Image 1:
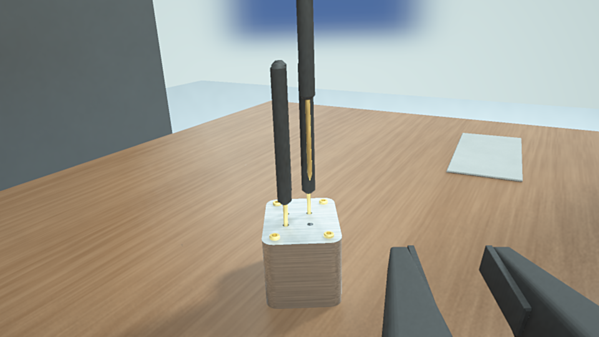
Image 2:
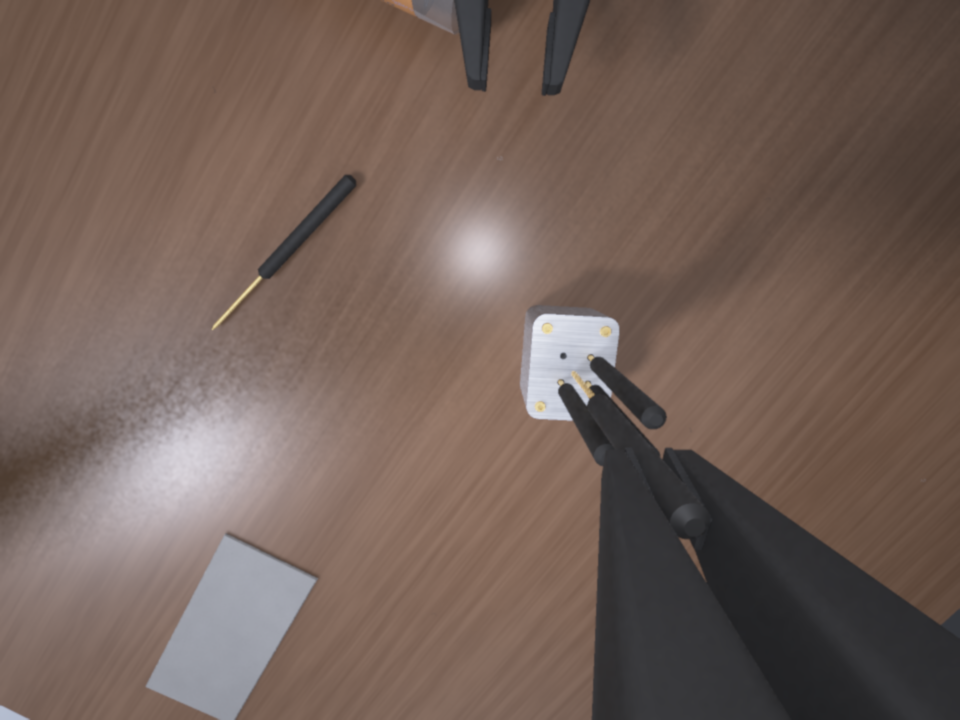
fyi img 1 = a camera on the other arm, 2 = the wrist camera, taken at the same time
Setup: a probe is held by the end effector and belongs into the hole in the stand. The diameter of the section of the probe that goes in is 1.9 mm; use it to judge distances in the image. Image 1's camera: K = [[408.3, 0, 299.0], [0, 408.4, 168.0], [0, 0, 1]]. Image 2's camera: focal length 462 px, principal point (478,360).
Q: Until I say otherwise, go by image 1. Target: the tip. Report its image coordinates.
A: (309,180)

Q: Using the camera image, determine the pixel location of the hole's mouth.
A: (310,224)

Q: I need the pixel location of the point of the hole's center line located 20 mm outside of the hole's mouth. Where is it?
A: (309,183)

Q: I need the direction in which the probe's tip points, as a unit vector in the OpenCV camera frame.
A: [0.04, 0.93, 0.36]

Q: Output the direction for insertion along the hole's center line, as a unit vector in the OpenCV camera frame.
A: [0.03, 0.93, 0.36]

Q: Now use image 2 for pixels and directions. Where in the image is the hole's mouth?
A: (563,355)

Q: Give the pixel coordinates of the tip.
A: (572,371)

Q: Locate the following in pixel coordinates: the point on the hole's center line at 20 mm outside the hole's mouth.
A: (573,368)

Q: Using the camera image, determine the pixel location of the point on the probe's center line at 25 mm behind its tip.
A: (588,392)

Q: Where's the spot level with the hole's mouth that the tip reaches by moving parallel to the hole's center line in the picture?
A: (562,358)

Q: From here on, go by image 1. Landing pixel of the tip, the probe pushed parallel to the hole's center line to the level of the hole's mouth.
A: (310,223)

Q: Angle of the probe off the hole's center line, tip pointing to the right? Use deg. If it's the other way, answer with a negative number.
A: 0

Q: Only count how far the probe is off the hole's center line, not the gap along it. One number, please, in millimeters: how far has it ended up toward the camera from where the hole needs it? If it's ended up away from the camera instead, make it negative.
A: -1 mm

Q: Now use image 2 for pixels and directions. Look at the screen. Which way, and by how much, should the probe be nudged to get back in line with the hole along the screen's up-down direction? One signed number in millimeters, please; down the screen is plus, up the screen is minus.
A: -1 mm

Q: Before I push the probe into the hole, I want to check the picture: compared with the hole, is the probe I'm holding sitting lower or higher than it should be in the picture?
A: lower
